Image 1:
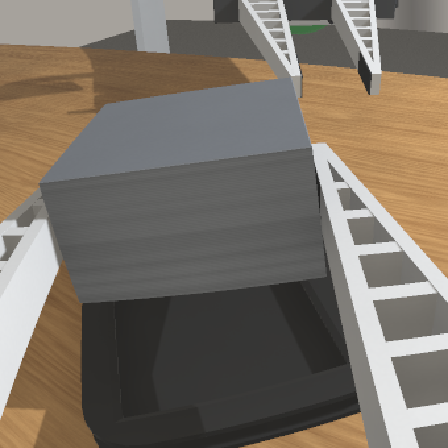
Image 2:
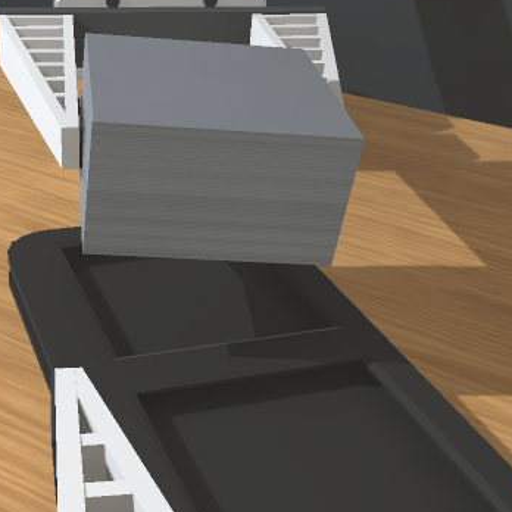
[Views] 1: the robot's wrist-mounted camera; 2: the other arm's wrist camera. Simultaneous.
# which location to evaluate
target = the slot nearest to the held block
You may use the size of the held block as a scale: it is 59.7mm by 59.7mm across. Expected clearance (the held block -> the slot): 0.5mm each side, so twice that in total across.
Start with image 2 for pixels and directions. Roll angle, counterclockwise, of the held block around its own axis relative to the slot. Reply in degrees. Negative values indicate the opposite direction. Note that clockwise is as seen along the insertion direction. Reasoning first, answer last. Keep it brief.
Across its lower end, its midline runs from (79, 195) to (303, 207)
Matched to the slot, that would run from (83, 208) to (295, 195)
So it's rolled about 13° clockwise
Answer: -13
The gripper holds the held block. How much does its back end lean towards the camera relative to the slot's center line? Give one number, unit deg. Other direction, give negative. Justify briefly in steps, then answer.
If it were straight, the held block would be seen about 65° from end-on
It's seen about 64° from end-on
Its back end leans 65 - 64 = 1° towards the camera, so its lower end points away from the camera
Answer: 1
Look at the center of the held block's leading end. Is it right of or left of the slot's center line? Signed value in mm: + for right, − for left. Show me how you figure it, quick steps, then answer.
Lower end at (193, 201), slot at (188, 282)
Gap along the axis ≈ 27.8 mm
Pushed straight in, it lands at (185, 292)
Its miss has a component of 2.9 px left
Scale that way ≈ 3.53 px/mm
Offset = 2.9 / 3.53 = 0.8 mm
Answer: -0.8
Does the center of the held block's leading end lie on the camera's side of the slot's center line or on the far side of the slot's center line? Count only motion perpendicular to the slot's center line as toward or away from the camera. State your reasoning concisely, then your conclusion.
Image 2: lower end at (193, 201), slot at (188, 282)
Image 1: lower end at (207, 230), slot at (213, 319)
Let g be the gap along the axis, d the offset away from image 2's camera, and s the offset to the right in image 2
s ≈ -0.8 mm
In image 2 it looks 21.1 mm out along the axis: 0.87 g + 0.49 d = 21.1
In image 1 it looks 24.7 mm out along the axis: 0.76 g - 0.62 d + 0.22 s = 24.7
Solving: g = 27.7 mm, d = -6.1 mm
Answer: camera's side
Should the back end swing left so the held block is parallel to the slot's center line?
yes
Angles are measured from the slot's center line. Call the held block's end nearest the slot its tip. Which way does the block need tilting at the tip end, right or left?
Right
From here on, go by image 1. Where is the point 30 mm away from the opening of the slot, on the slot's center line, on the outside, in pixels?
(197, 235)
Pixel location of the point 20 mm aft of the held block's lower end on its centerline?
(193, 165)
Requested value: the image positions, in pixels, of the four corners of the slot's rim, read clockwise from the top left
(111, 280), (281, 245), (348, 361), (121, 415)
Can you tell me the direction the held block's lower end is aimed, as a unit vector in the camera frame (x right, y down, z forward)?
[0.12, 0.93, 0.34]
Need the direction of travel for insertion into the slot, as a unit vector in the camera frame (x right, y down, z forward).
[0.06, 0.93, 0.37]
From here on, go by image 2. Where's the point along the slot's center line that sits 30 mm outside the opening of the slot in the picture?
(197, 184)
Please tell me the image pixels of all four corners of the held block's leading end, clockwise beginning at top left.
(77, 147), (281, 160), (331, 266), (82, 254)
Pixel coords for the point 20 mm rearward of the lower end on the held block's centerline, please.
(204, 129)
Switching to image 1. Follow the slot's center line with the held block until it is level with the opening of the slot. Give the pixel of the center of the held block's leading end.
(220, 306)
